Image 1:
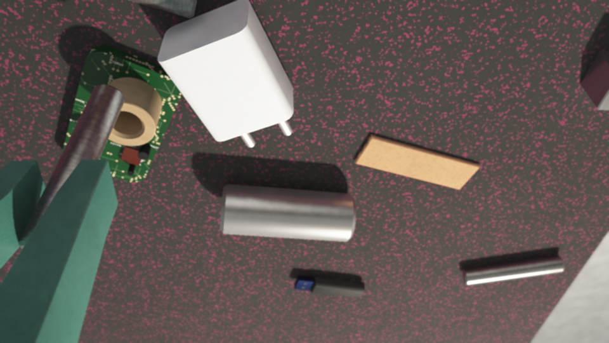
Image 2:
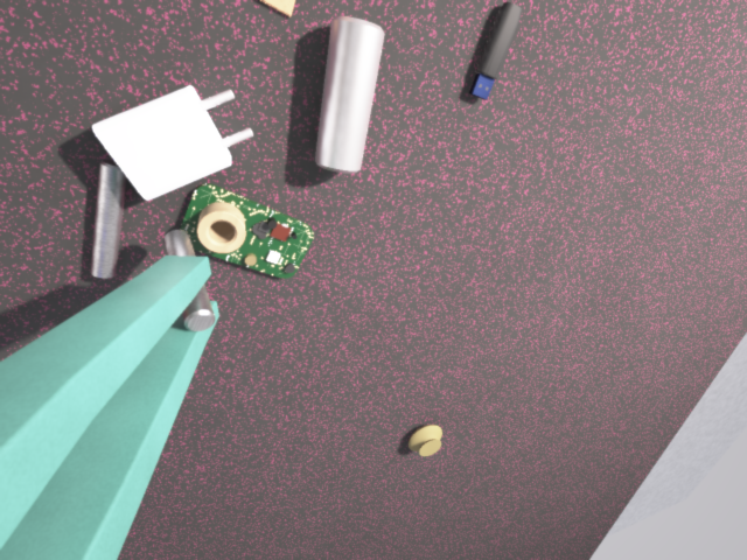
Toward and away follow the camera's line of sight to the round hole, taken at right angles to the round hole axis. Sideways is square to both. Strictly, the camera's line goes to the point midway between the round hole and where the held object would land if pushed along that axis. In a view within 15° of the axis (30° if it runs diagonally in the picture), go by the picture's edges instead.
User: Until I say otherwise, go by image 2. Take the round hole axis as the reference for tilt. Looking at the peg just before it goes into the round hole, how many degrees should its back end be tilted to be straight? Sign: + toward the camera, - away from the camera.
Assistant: +6°
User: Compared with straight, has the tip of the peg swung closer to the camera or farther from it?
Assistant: closer
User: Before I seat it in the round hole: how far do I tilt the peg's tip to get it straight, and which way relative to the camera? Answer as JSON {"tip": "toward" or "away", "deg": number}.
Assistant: {"tip": "away", "deg": 6}
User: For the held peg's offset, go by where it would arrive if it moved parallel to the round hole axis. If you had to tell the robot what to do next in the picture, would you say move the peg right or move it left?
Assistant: I'd say move it right.
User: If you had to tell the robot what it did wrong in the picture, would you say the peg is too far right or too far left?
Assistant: I'd say it's too far left.
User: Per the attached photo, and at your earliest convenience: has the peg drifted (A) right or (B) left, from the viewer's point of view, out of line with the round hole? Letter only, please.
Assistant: B
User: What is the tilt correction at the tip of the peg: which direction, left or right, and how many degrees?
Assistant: Right, 14°
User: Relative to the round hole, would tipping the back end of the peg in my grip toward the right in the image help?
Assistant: No
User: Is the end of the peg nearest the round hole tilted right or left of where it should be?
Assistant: left
